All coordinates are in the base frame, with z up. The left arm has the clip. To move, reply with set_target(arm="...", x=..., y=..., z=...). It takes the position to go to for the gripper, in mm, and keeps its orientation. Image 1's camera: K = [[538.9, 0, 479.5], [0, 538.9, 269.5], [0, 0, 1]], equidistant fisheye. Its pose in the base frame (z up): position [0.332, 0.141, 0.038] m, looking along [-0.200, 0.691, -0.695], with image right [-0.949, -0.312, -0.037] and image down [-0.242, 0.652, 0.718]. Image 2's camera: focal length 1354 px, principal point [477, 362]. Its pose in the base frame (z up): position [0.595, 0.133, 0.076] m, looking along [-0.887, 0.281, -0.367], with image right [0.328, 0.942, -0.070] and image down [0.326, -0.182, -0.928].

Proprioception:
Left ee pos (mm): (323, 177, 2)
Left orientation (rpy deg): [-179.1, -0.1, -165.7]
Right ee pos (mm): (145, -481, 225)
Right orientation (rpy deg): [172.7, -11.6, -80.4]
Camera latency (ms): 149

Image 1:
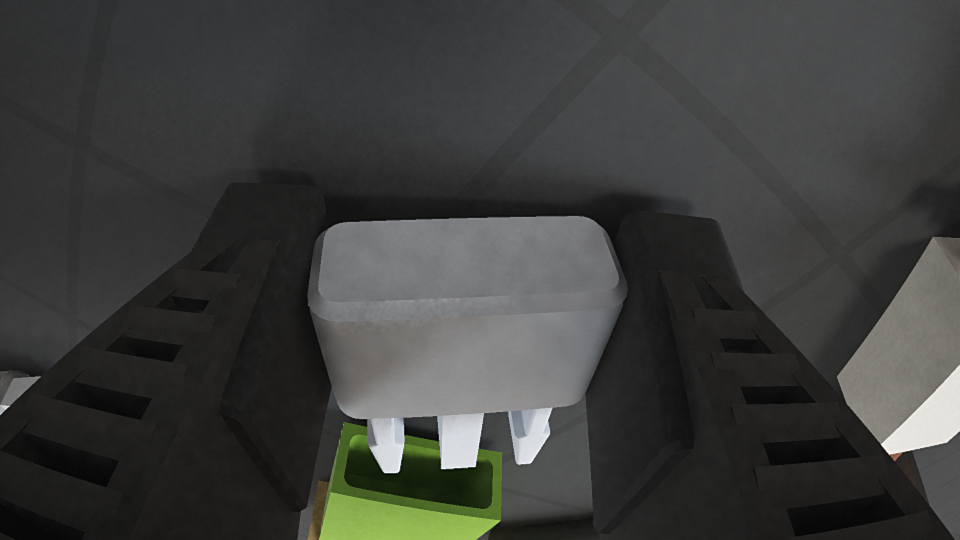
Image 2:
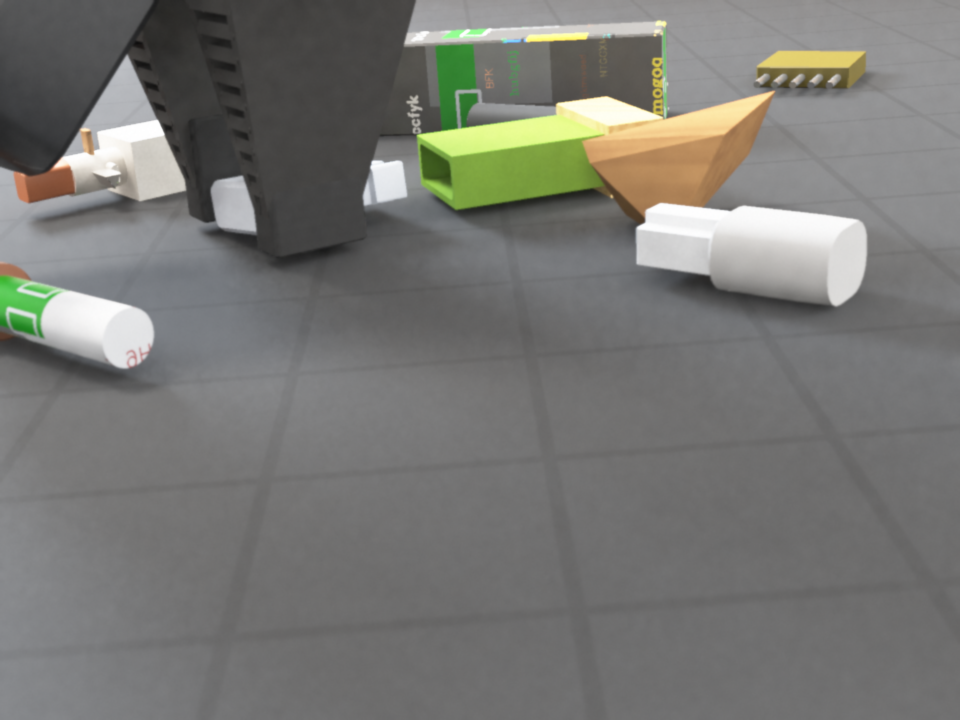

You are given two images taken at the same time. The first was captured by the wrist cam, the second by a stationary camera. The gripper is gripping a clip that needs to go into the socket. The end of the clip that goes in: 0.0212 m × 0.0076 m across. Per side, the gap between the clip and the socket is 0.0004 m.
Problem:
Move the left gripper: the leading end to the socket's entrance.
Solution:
set_target(arm="left", x=325, y=188, z=2)
